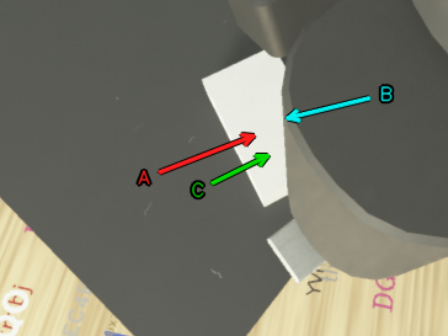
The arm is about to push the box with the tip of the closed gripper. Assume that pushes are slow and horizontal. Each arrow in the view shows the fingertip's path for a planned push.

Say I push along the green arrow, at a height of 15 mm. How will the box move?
It slides, and turns counterclockwise by about 20° (seen from above).
